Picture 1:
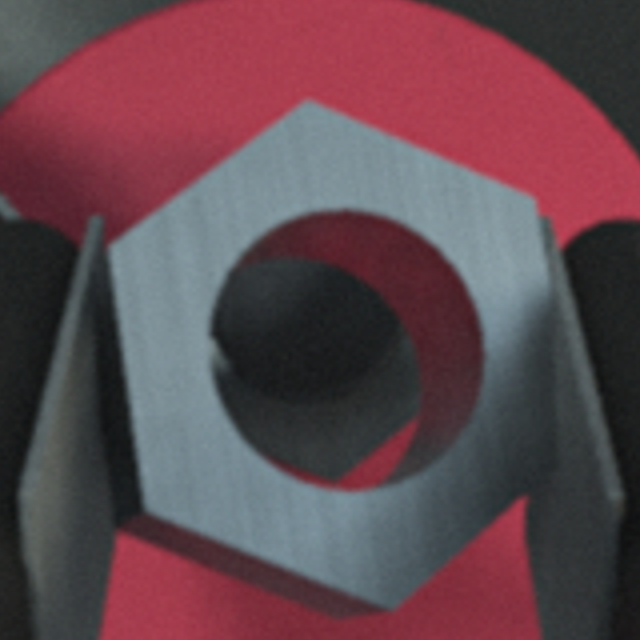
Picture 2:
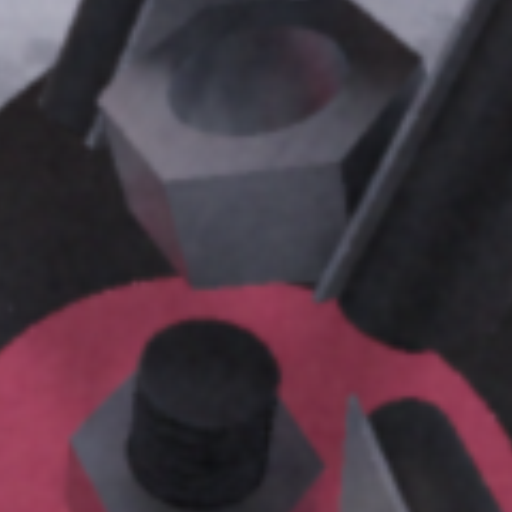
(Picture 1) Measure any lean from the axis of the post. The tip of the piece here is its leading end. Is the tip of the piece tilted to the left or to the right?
The tip is tilted to the left.

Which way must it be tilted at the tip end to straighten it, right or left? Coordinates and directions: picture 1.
right

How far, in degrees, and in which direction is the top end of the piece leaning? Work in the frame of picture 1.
13° to the right

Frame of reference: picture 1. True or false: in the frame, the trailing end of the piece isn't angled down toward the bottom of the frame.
True

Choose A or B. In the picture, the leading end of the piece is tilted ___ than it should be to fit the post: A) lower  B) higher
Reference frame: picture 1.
A

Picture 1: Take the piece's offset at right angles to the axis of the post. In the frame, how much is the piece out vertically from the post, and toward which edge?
6.3 mm, toward the bottom edge

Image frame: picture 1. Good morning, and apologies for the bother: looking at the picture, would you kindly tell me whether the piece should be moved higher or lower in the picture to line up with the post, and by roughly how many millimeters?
Higher, by 6.3 mm

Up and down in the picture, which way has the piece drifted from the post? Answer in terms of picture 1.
Down
